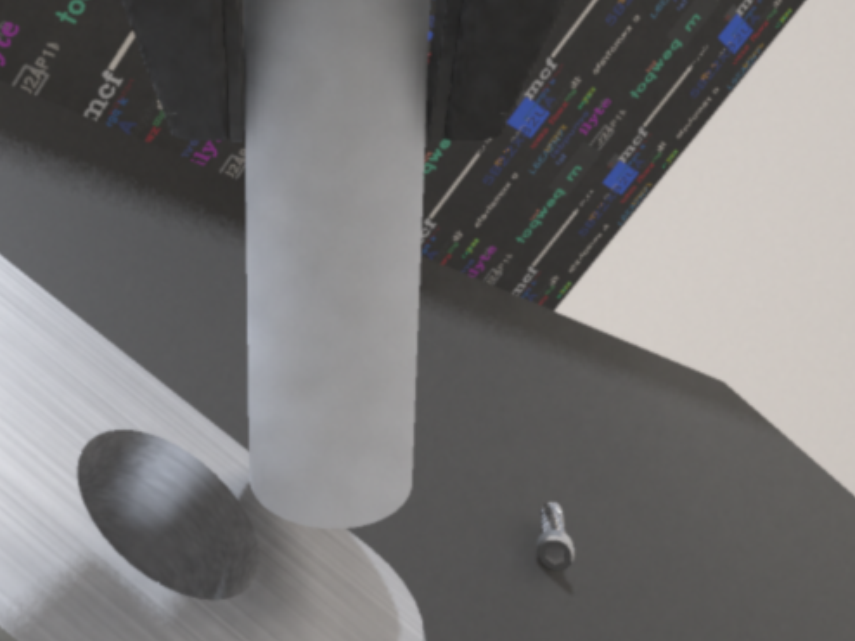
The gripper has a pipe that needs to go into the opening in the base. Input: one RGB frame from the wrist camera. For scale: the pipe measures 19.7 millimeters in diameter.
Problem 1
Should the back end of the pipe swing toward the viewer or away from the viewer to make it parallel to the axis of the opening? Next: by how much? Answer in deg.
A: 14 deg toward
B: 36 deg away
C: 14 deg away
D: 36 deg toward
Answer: C

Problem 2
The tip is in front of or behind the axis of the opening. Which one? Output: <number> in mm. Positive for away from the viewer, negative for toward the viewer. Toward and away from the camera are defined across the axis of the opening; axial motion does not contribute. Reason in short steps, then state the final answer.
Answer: Tip at [330, 476], opening at [170, 508]
Gap along the axis ≈ 6.6 mm
Pushed straight in, it lands at [299, 515]
Its miss has a component of 79.4 px away from the viewer
Scale that way ≈ 4.63 px/mm
Offset = 79.4 / 4.63 = 17.1 mm
Final answer: 17.1

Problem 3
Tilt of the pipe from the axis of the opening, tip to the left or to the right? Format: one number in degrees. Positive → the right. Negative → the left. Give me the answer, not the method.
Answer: 32
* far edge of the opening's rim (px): [208, 467]
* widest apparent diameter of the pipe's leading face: 162 px
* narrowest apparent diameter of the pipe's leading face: 97 px
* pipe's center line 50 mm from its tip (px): [335, 70]
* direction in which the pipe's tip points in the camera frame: [0.00, 0.97, 0.25]
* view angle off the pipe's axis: 56 deg
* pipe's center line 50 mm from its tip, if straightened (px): [588, 147]
